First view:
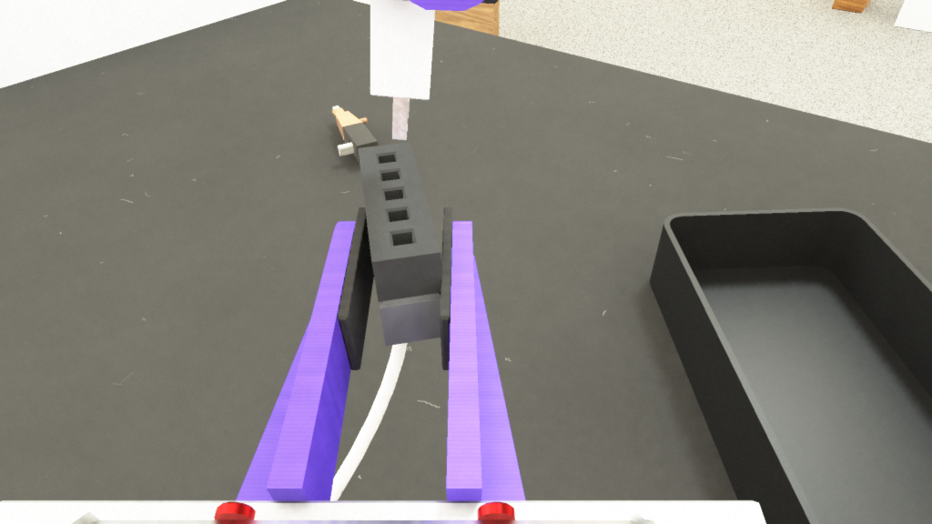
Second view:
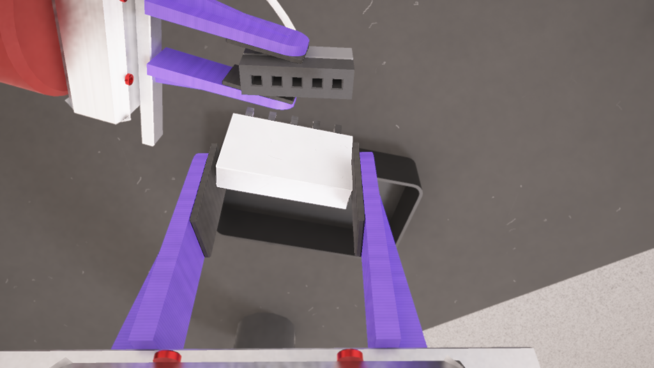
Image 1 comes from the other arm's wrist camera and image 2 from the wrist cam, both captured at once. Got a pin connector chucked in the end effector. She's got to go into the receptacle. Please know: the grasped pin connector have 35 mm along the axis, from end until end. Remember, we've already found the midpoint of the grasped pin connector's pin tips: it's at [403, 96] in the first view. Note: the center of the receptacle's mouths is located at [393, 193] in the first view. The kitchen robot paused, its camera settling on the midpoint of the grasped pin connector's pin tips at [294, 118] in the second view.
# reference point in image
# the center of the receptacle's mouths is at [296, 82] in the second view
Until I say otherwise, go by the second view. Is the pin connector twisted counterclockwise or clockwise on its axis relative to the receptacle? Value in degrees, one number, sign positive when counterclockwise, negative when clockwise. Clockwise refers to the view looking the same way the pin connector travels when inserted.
-9
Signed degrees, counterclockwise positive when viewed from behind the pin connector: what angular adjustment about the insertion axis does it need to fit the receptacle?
+9
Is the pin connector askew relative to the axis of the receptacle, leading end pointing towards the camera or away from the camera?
towards
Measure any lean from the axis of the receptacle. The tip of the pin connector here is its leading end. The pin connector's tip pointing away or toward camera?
toward
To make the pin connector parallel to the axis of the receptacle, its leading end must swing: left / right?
left
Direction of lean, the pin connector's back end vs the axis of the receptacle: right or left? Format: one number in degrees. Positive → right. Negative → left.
-2
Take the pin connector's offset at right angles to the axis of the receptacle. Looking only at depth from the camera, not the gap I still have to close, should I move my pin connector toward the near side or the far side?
Toward the near side.
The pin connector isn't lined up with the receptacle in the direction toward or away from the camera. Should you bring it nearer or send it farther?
Nearer
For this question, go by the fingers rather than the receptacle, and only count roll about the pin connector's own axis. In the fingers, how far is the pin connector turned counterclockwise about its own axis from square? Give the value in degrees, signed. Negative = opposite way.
-12
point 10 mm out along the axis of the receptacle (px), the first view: [388, 151]
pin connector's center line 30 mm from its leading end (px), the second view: [285, 177]
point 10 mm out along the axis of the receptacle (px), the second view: [295, 94]
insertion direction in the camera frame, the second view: [0.00, -0.64, 0.77]
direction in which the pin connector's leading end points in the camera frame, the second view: [0.04, -0.72, 0.69]
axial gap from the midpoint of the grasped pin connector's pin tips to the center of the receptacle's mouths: 21.0 mm
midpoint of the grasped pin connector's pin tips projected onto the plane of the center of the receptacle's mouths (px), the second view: [297, 92]
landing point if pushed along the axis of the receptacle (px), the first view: [413, 190]
